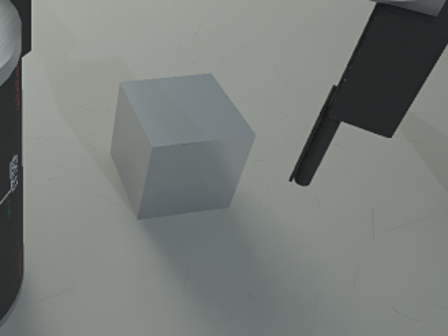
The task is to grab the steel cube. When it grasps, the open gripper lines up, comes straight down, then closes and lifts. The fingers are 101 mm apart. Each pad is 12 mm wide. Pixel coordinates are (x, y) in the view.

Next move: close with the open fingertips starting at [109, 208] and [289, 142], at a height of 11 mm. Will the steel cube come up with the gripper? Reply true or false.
true
